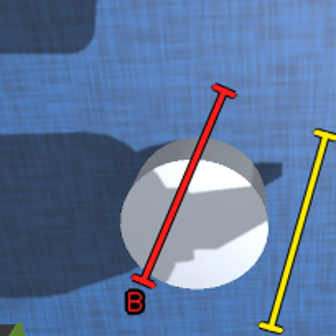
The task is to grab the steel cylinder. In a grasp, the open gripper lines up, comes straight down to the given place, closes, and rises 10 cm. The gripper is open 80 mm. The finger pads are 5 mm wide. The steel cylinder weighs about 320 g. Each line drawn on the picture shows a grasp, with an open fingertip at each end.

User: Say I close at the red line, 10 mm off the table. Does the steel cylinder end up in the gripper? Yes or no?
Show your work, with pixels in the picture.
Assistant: Open fingertips: (143, 281) and (224, 90)
Way in: clear.
The fingers overlap it by 12 mm from their tips.
Width at the pads: 46 mm
Once gripped, the pads press on it about 15° from head-on.
Weight: about 320 g
Center of mass: (197, 212), 8 mm horizontally from the middle of where it's gripped
The pads can hold that.
Answer: Yes
